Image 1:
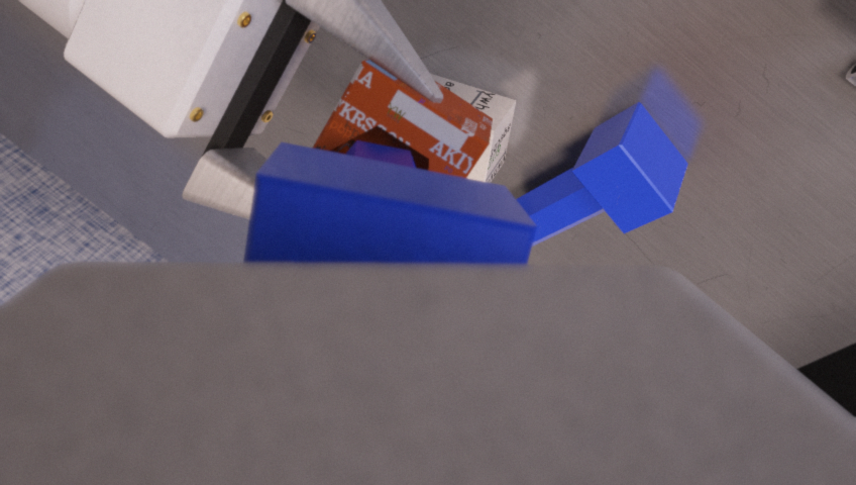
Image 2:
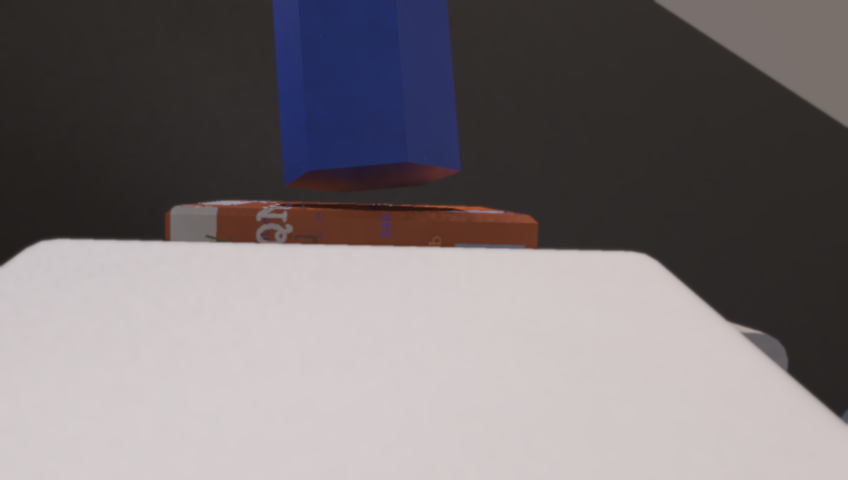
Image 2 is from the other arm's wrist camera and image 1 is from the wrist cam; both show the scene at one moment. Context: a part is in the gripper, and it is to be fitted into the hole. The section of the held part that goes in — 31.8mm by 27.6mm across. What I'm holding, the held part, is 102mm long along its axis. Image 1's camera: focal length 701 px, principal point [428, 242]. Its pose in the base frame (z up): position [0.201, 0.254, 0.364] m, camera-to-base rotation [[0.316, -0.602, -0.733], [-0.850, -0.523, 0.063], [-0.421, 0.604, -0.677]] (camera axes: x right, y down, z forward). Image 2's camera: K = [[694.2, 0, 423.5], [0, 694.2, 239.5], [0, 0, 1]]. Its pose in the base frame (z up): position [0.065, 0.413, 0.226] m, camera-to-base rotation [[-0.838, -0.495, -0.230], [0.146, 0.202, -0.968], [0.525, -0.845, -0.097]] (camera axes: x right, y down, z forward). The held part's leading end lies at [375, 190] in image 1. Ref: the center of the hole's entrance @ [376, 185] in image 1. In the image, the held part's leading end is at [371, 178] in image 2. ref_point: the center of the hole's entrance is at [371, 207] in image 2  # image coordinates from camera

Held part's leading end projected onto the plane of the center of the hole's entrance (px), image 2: [371, 206]
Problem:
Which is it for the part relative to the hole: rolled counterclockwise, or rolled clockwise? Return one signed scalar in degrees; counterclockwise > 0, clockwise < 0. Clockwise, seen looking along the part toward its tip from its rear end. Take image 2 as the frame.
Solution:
20
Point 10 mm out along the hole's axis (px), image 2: [372, 150]
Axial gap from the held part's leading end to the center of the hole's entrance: 5.0 mm
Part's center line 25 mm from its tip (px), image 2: [361, 42]
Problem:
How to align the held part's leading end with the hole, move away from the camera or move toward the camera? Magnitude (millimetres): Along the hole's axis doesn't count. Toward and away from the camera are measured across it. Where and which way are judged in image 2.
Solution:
Toward, 0.6 mm
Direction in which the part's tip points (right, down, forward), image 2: [0.08, 0.99, -0.06]
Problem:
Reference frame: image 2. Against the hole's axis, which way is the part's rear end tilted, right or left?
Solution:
Left
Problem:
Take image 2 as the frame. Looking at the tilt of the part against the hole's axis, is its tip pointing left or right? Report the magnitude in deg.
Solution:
Right, 5°
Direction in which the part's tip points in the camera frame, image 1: [-0.07, -0.30, 0.95]
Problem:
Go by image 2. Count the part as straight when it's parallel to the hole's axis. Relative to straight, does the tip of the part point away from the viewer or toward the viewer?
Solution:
toward
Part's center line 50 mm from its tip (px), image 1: [374, 238]
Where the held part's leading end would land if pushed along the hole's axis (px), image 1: [378, 186]
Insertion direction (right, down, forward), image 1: [0.10, -0.30, 0.95]
